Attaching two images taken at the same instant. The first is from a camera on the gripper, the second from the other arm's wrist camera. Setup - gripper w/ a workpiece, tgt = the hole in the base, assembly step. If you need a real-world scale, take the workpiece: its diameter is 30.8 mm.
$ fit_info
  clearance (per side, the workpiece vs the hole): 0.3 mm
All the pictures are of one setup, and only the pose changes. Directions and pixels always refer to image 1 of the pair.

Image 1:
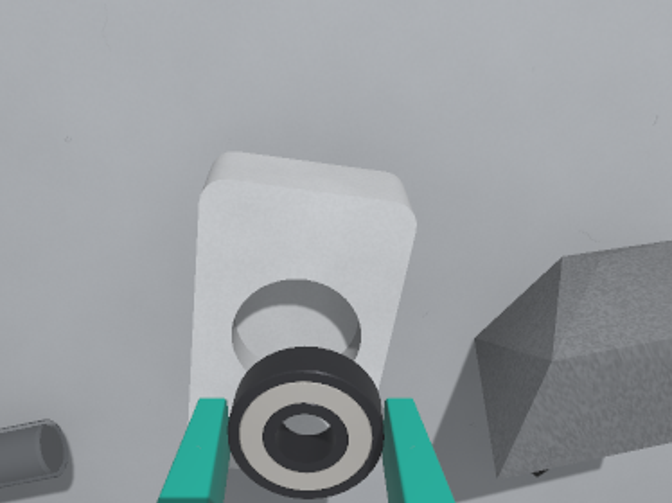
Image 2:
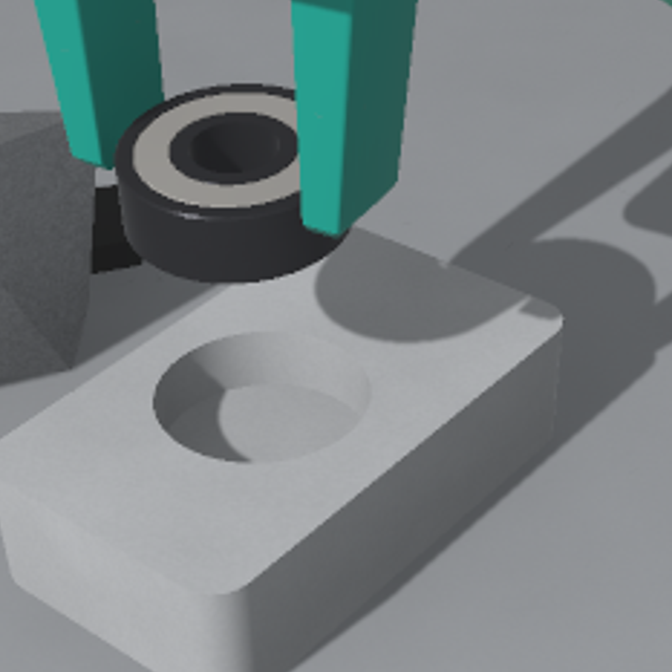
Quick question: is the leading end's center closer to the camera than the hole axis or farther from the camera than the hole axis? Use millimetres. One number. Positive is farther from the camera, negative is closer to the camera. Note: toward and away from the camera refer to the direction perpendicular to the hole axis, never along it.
1.4
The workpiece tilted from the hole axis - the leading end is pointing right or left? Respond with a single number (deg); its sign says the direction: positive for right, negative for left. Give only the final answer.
2.6
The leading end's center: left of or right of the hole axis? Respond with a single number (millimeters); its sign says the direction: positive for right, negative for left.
2.6
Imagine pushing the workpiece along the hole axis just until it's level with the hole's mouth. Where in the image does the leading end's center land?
(307,343)
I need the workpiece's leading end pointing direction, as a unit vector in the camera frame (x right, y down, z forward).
[0.05, -0.50, 0.86]

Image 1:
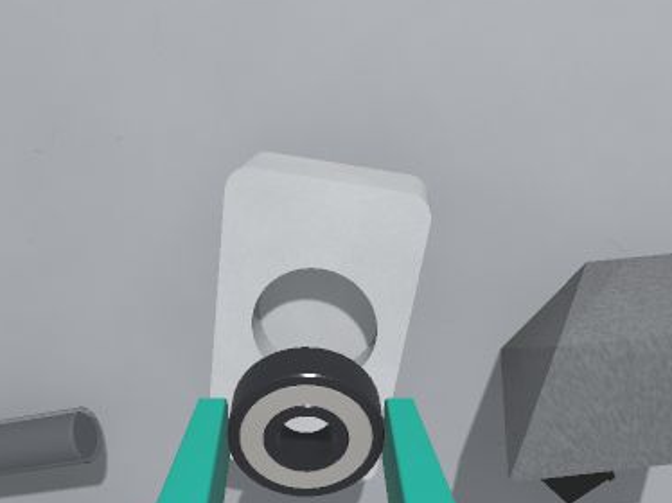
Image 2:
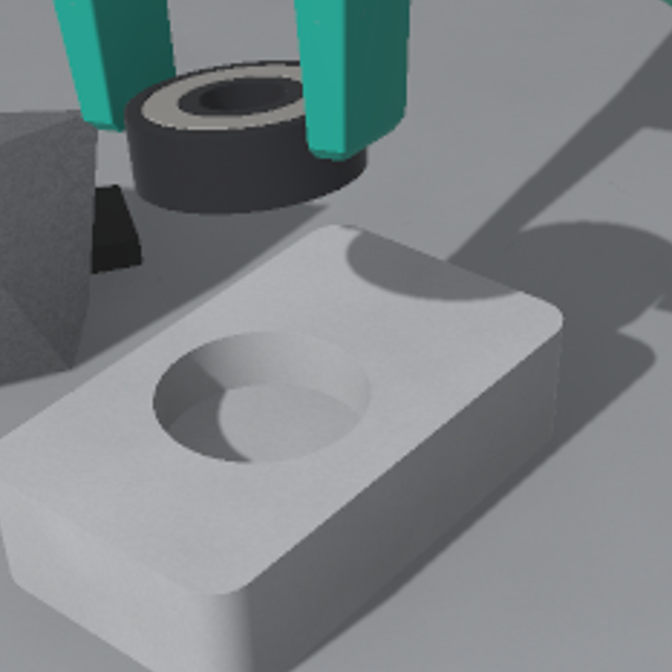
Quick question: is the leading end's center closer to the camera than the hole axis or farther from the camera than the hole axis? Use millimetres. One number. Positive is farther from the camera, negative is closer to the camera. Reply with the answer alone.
3.6
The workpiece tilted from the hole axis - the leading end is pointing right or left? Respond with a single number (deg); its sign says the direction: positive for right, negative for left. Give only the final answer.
-9.2
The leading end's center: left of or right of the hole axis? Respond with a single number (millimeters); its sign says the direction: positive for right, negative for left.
3.5
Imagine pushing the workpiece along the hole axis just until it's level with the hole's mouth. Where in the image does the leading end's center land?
(323,345)
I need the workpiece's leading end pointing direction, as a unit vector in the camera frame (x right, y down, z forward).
[0.00, -0.56, 0.83]

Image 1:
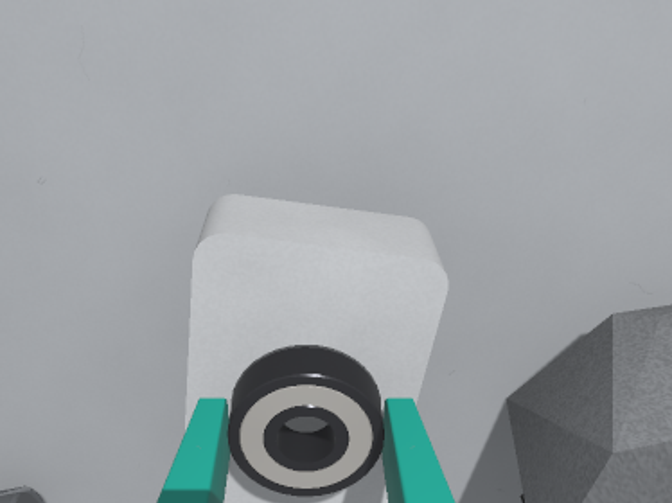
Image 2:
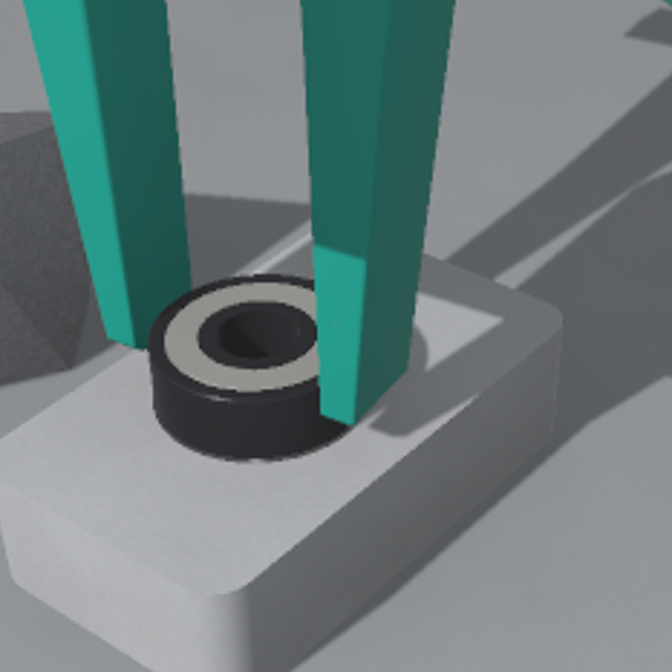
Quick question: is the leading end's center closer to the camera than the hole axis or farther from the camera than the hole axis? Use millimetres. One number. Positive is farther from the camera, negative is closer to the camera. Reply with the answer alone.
0.0
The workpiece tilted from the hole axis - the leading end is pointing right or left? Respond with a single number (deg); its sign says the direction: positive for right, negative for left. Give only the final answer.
0.0
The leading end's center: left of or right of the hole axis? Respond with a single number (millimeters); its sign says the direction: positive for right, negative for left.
0.0
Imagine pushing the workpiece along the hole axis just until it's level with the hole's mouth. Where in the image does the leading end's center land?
(306,408)
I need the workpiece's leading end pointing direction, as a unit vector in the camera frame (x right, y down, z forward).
[0.00, -0.56, 0.83]

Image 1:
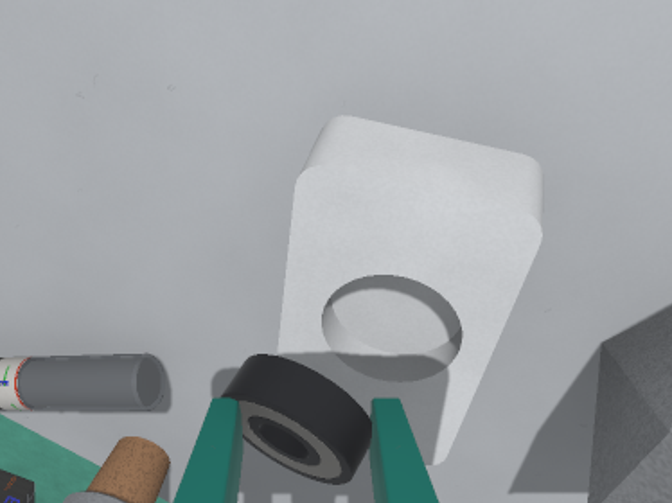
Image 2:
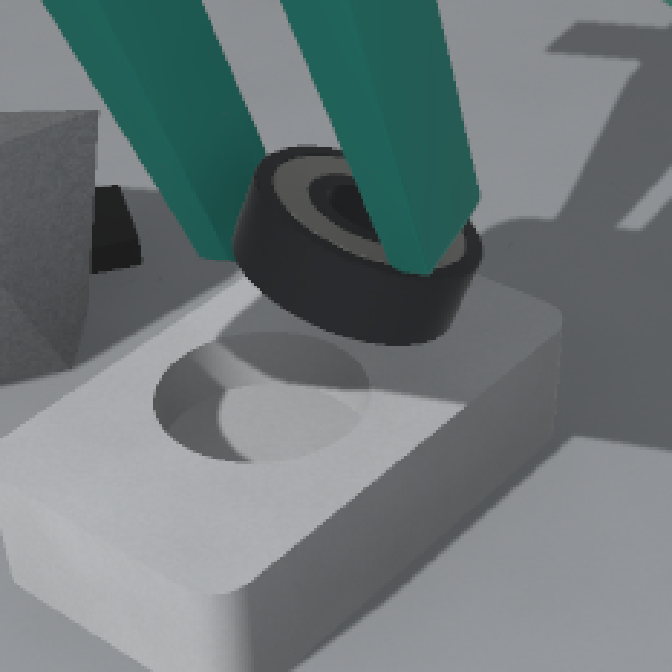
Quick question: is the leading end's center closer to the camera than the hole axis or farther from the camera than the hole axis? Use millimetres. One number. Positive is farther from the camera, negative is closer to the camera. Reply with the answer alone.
4.2
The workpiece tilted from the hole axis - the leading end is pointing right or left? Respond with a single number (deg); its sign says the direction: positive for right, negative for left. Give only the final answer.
13.3
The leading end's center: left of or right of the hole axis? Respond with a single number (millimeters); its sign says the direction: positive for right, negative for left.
-12.7
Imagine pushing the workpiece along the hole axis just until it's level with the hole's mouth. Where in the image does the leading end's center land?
(331,330)
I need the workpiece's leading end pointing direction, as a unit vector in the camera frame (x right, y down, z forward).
[0.49, -0.78, 0.40]

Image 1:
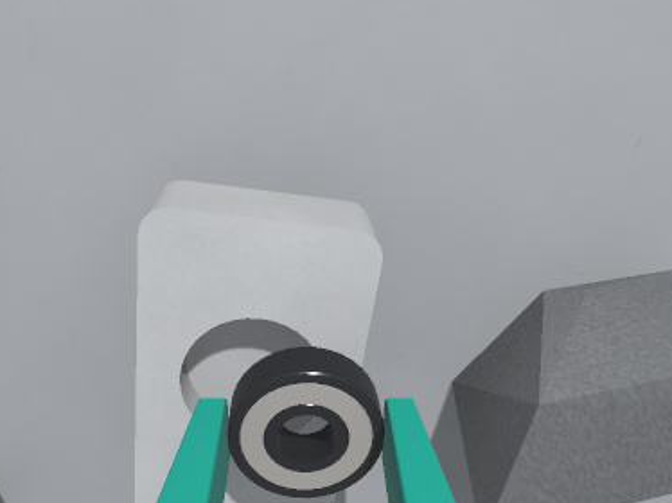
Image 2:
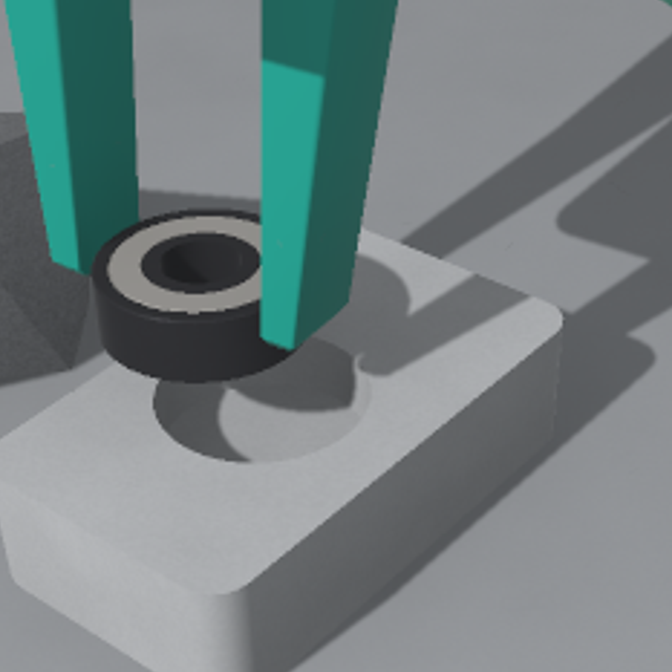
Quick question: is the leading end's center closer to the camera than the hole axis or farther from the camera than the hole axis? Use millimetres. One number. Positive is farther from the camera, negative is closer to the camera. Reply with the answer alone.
2.1
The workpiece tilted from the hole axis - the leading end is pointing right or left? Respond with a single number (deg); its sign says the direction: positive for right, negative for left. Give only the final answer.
0.0
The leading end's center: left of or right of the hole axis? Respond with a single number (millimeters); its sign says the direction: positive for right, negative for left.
11.0
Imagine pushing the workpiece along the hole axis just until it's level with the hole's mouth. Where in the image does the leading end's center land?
(303,393)
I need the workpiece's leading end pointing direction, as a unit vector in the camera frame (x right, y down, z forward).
[-0.03, -0.53, 0.85]
